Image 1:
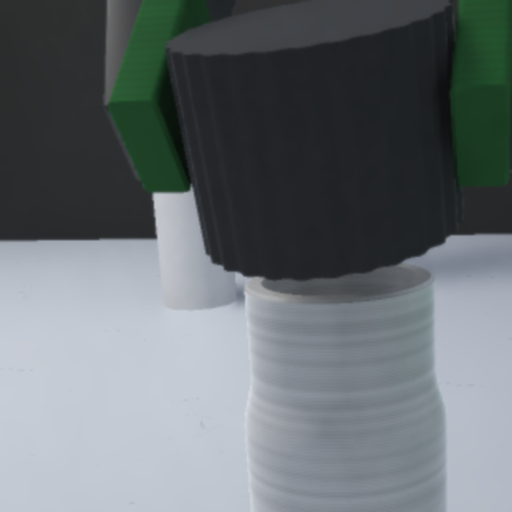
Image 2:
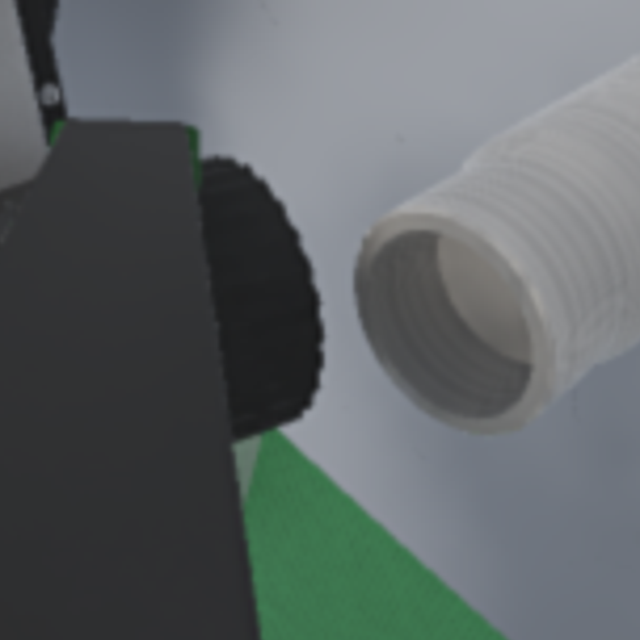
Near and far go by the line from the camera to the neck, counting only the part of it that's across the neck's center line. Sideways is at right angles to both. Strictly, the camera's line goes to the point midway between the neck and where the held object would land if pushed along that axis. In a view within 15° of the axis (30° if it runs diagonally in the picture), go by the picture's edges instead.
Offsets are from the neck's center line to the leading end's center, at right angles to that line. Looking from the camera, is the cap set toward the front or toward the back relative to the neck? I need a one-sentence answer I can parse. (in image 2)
It is set toward the back.

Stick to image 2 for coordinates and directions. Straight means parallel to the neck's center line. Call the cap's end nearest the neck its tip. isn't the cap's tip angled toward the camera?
yes

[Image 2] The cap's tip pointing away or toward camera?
toward

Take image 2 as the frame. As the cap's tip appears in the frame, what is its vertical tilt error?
Tip tilted down

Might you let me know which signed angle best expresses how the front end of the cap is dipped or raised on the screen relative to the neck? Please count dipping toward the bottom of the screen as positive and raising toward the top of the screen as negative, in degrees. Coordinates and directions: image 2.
+11°

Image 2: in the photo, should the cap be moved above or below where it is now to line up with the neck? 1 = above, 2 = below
2

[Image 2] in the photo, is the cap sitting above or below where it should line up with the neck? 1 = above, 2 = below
1
